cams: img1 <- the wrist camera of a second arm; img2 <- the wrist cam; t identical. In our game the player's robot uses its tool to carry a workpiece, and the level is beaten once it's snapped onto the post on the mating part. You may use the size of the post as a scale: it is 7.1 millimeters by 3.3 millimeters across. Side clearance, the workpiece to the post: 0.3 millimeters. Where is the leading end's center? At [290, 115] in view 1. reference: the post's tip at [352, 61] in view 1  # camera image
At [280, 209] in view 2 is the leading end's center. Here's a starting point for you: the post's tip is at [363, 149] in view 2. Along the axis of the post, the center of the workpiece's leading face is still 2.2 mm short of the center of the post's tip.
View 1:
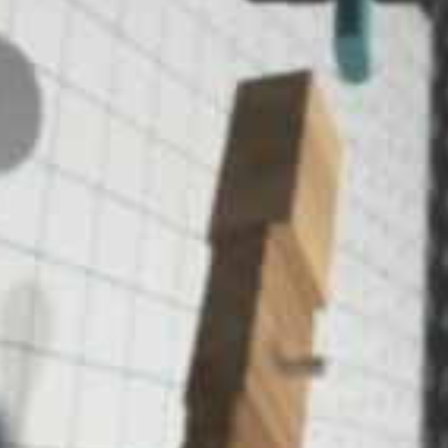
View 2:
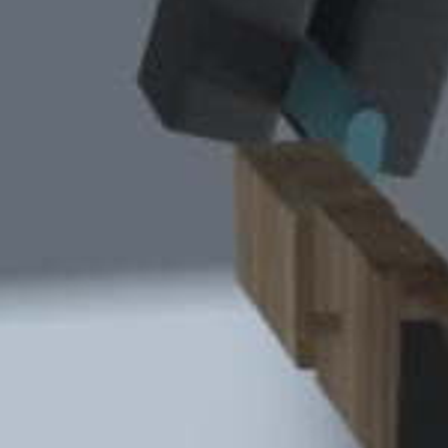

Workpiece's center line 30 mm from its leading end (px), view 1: [257, 344]
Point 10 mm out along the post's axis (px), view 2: [399, 193]
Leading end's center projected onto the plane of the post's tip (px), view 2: [274, 199]
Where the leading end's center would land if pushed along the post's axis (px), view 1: [291, 100]
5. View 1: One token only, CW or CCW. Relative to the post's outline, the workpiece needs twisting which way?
CW
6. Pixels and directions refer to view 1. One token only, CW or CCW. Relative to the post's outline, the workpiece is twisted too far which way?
CCW
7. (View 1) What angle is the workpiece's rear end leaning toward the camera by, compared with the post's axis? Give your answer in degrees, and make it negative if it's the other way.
6
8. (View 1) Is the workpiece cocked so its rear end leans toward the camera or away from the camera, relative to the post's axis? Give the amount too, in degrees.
Toward, 6°
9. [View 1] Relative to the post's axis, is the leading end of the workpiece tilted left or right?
Right
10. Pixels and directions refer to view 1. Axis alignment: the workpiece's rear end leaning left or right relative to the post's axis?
Left
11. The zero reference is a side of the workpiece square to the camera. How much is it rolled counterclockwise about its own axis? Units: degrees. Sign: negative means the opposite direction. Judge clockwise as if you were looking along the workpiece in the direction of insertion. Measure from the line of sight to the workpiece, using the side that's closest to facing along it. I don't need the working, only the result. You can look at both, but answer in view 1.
24
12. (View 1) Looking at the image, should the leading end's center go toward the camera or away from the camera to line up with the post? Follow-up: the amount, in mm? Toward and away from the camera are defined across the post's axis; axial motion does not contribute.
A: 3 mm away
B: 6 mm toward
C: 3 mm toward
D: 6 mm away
B
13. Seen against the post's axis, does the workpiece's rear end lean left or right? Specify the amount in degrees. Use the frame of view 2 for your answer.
Left, 1°
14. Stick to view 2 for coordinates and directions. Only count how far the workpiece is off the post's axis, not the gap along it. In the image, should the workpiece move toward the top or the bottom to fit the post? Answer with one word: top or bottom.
top
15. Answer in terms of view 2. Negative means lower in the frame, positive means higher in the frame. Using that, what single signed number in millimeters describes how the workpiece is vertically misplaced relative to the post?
-4 mm
